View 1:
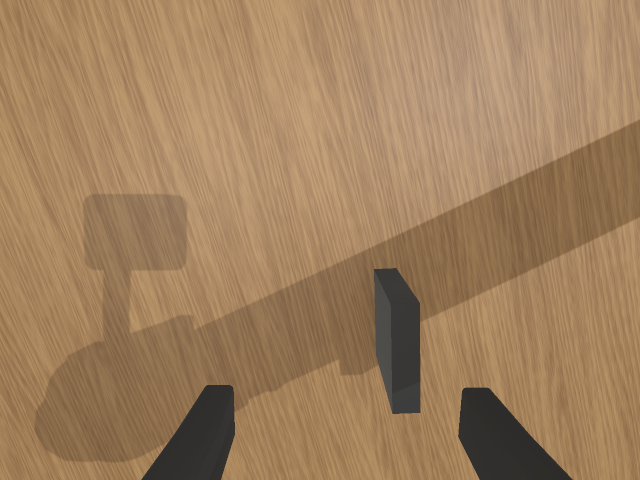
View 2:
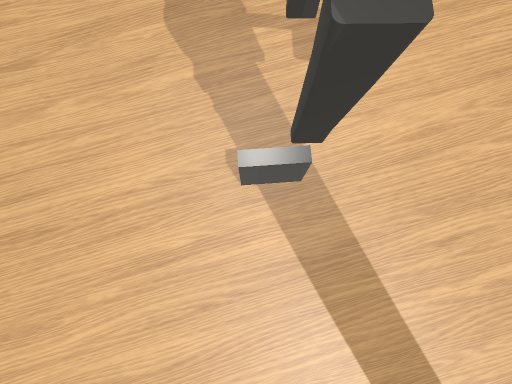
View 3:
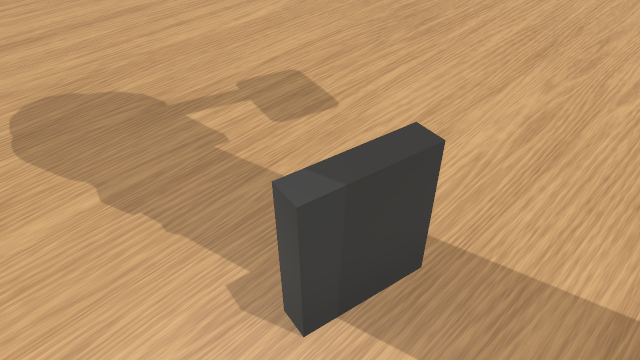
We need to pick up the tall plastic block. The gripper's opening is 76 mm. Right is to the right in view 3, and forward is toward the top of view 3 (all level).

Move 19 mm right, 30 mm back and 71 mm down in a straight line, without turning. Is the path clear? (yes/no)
yes
